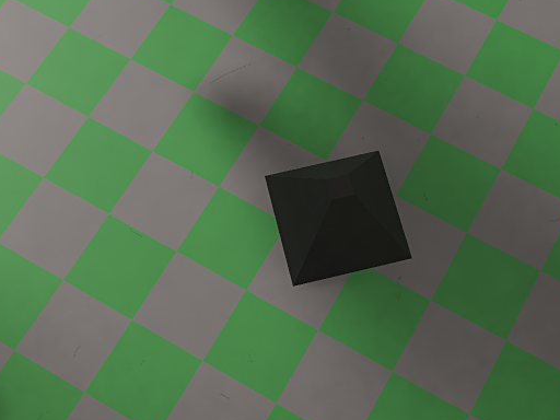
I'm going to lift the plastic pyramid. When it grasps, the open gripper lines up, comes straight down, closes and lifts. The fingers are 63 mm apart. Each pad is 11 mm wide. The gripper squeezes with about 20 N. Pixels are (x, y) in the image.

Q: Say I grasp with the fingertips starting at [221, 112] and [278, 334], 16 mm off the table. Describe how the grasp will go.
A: The fingers miss it, and close on air.
